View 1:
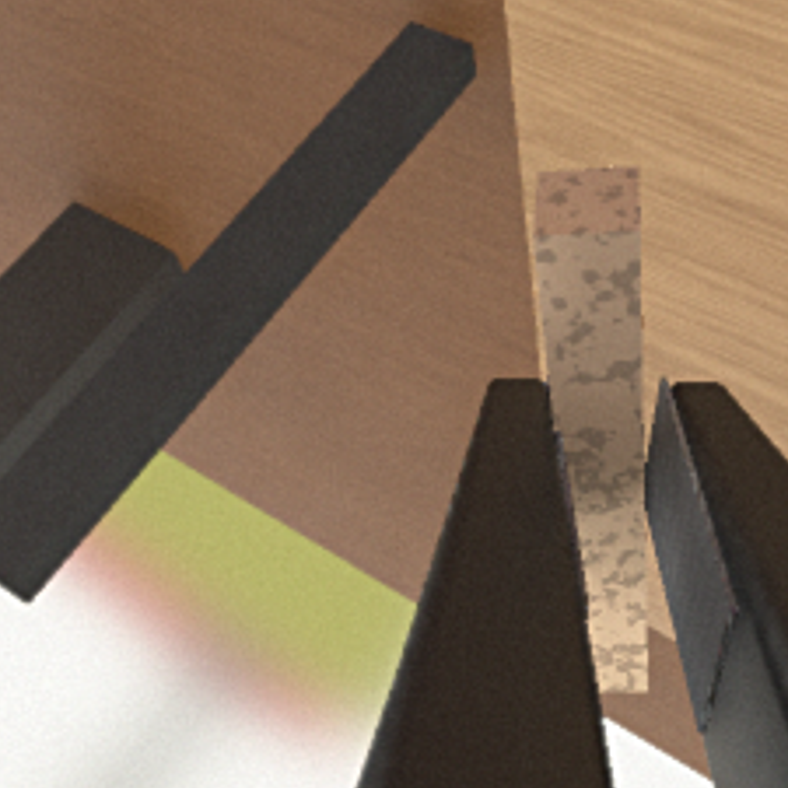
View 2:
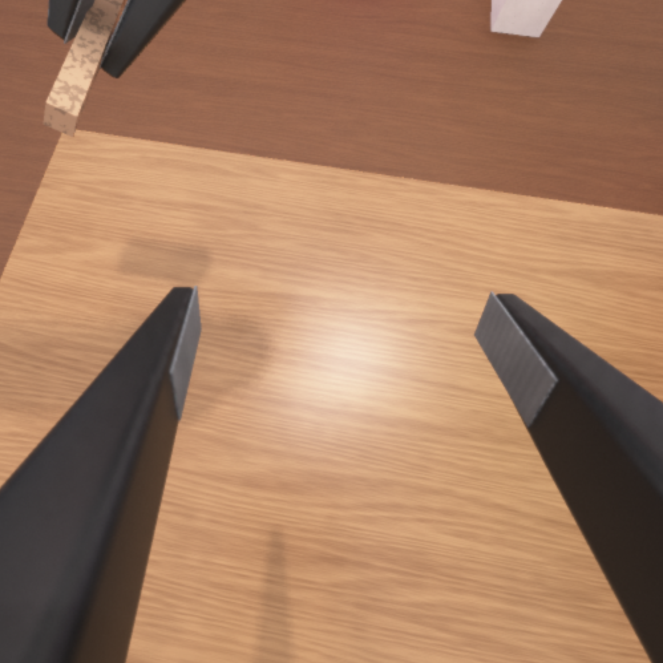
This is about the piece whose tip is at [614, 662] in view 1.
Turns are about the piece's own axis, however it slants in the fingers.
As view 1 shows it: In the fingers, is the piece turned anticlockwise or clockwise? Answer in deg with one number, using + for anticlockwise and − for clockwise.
-6
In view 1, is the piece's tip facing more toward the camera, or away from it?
away
